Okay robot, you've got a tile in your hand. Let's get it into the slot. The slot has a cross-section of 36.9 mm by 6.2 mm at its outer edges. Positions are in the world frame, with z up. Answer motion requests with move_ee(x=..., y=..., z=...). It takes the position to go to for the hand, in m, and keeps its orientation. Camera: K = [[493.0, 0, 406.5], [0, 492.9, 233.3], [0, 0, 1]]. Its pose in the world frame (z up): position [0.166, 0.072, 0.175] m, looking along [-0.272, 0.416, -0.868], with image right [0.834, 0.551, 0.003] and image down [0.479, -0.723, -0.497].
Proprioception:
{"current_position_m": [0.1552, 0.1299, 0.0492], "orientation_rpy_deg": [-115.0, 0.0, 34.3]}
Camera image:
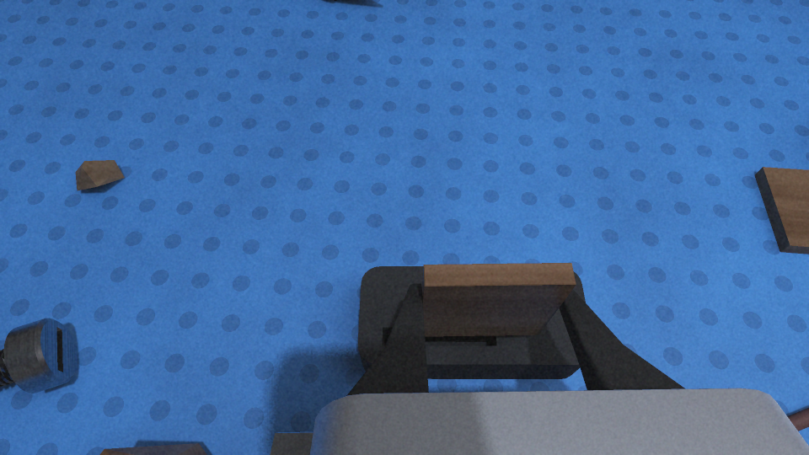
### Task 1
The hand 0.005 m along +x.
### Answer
move_ee(x=0.1602, y=0.1299, z=0.0492)
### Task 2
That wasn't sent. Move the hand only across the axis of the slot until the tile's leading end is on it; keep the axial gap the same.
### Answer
move_ee(x=0.1456, y=0.1230, z=0.0492)
